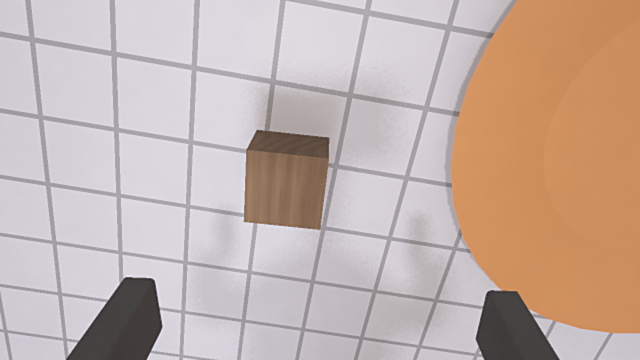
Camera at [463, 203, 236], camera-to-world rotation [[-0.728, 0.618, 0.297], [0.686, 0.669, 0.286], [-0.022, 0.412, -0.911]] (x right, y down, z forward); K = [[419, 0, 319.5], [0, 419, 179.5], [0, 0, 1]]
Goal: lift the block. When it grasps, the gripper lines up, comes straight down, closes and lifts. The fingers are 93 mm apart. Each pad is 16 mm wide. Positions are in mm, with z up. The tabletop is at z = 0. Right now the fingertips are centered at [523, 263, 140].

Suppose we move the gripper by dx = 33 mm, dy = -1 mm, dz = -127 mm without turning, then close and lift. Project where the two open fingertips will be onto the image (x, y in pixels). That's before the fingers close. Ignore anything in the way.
[203, 186] and [361, 191]

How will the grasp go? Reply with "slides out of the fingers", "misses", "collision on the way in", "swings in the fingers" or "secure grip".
secure grip
